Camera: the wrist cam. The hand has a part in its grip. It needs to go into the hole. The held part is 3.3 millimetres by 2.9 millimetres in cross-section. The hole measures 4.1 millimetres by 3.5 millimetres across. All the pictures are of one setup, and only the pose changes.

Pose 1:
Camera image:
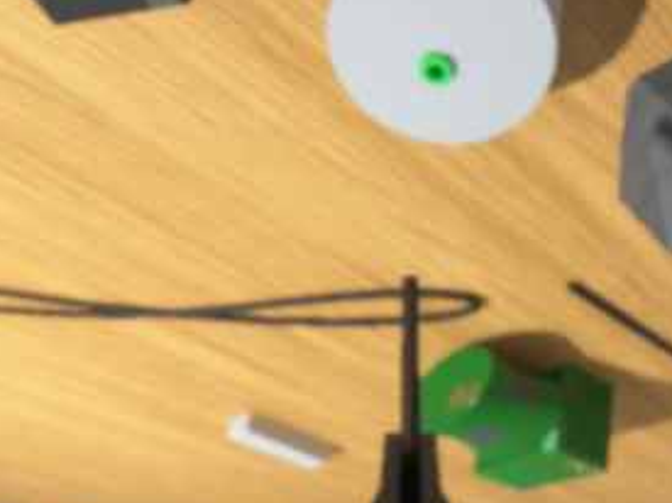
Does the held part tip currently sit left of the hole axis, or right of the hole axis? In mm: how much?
Right, 2.4 mm
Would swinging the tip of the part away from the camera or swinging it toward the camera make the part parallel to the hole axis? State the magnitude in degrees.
Toward, 2 deg
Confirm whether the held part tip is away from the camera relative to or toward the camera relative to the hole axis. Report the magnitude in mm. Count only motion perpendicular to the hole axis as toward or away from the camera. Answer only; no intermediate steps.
Toward, 3.9 mm
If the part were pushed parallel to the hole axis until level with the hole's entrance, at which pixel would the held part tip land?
(451, 58)
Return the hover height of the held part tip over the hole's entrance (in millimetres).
48.9 mm

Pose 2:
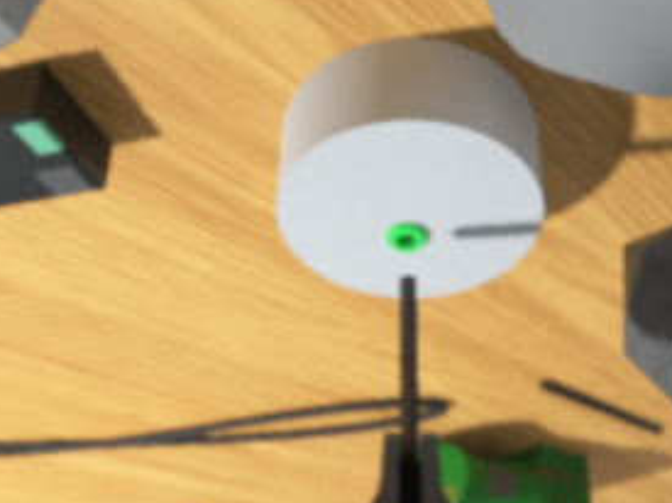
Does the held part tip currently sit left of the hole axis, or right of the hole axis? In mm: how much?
Right, 0.3 mm
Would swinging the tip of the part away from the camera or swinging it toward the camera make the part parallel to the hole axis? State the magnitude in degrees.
0 deg
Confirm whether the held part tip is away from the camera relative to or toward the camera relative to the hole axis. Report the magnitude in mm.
Away, 0.1 mm
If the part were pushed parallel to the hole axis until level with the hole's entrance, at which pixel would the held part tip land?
(408, 242)
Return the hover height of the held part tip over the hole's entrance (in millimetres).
7.3 mm

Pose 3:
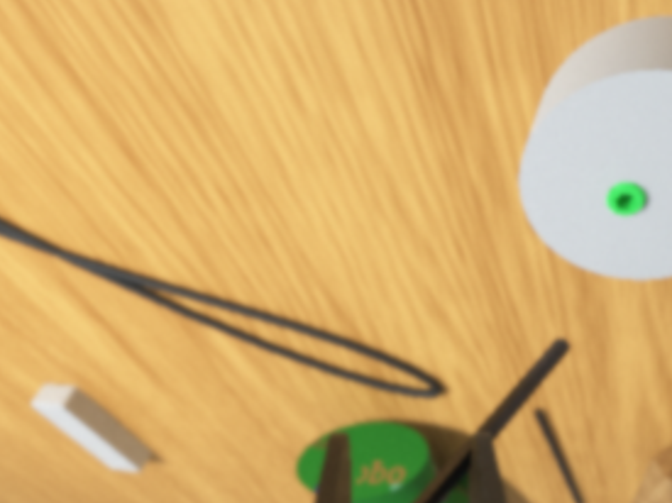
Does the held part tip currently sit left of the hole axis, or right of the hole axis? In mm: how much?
Left, 5.0 mm
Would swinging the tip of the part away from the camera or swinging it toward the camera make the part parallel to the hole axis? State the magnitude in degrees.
Toward, 12 deg
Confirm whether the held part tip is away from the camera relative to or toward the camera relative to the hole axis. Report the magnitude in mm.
Away, 8.0 mm
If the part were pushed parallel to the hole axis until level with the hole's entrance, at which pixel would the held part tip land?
(590, 232)
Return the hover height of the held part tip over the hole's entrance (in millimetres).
28.4 mm
